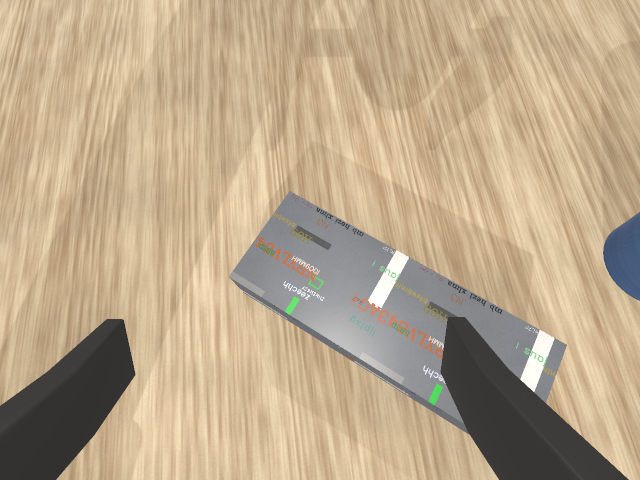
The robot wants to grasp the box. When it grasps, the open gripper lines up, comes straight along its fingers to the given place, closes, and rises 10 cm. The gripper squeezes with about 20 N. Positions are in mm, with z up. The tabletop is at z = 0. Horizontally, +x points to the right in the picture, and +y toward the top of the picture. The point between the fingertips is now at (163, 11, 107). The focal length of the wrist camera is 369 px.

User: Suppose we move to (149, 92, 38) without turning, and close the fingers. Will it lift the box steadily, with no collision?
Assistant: No.

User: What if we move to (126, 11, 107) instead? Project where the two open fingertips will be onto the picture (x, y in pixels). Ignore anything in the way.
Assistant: (13, 348) and (327, 346)

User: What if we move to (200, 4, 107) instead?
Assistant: (249, 372) and (569, 370)

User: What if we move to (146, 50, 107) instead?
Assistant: (101, 231) and (383, 229)

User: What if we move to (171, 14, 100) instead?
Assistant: (165, 340) and (460, 338)
